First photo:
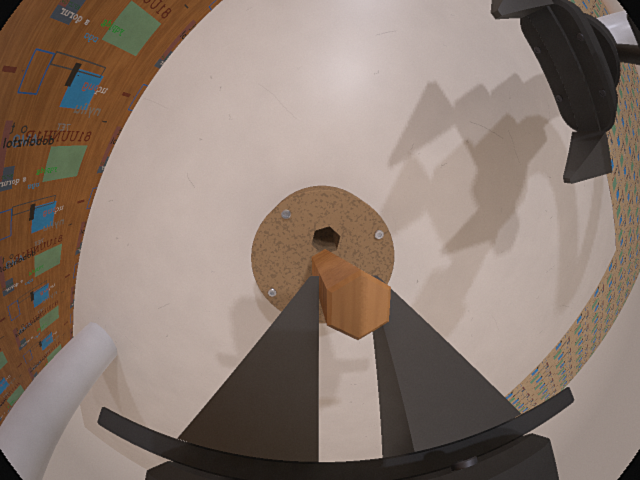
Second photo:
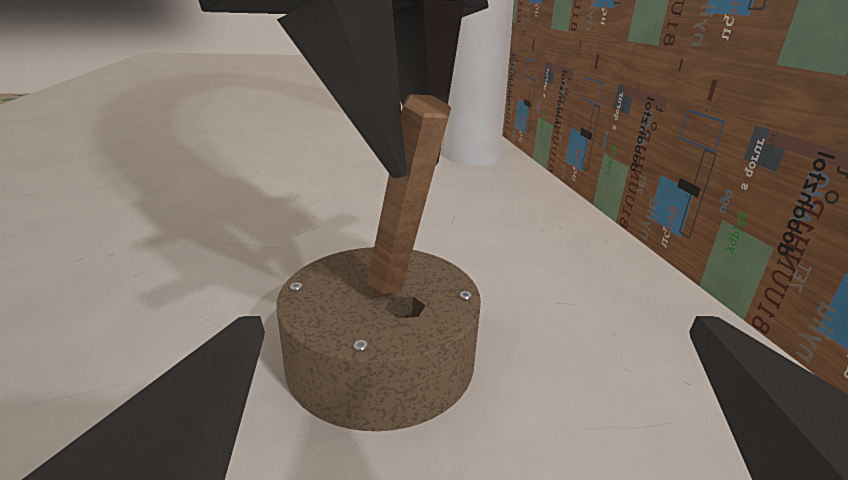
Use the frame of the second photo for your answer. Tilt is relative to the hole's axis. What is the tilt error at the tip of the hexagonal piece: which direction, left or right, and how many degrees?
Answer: Left, 10°
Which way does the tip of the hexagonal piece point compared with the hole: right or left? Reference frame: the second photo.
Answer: Left
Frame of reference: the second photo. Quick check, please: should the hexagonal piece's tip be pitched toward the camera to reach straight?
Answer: Yes
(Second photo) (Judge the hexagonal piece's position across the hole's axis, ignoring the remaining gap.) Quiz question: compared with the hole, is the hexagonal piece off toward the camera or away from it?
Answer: Away from it
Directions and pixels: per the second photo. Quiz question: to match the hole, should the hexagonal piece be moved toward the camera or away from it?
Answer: Toward it
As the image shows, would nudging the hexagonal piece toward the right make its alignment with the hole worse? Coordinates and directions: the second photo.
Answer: No
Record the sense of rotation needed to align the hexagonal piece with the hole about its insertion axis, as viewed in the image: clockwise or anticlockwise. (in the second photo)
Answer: clockwise
